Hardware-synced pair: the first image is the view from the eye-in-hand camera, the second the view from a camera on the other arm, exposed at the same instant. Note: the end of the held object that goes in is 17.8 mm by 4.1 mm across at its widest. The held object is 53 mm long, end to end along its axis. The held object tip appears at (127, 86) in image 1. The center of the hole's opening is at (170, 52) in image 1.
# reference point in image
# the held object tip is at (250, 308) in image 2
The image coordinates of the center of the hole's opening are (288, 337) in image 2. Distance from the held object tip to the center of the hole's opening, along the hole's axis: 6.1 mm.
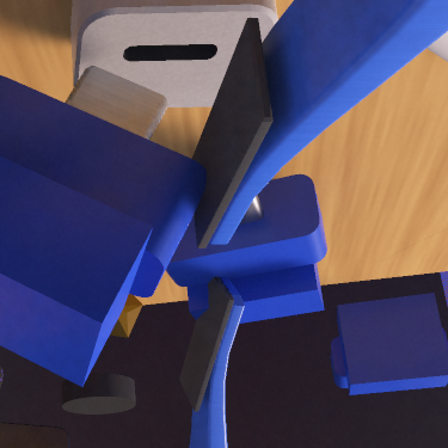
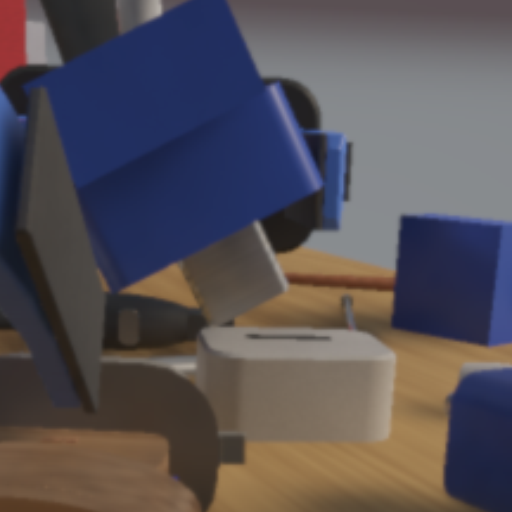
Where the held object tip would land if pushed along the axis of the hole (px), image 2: (248, 338)
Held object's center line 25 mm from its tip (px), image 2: (192, 189)
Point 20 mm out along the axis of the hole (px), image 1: (178, 140)
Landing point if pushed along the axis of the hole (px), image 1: (125, 61)
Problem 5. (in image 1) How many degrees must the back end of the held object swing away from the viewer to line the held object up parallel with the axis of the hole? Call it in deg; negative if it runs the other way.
7
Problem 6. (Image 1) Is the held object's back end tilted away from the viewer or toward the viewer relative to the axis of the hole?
Toward
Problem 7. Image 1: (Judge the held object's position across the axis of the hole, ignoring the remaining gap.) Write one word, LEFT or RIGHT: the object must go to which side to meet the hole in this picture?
RIGHT
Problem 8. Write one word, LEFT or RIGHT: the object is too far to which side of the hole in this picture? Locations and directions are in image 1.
LEFT
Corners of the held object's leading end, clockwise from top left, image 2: (211, 325), (286, 287), (289, 289), (213, 329)
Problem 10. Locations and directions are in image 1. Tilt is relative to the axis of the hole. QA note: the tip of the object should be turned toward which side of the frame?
Left
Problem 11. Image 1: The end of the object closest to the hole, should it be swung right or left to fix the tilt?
It should be swung left.
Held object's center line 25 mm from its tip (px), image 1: (69, 185)
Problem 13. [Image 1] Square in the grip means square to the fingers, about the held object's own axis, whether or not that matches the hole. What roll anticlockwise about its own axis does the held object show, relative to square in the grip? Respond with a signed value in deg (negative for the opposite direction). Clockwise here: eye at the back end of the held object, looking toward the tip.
0
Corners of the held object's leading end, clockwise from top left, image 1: (89, 63), (168, 97), (164, 110), (87, 76)
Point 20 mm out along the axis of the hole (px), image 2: (293, 236)
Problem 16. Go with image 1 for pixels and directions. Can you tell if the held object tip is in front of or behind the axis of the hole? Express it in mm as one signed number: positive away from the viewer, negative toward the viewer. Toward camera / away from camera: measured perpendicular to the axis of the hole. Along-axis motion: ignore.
0
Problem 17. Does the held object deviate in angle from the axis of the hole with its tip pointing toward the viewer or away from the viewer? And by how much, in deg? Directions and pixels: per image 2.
4° away
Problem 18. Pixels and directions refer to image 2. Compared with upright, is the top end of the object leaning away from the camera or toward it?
toward
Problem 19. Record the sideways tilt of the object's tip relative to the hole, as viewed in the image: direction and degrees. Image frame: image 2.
Right, 28°
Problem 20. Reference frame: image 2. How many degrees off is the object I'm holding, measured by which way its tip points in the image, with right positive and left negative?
28°
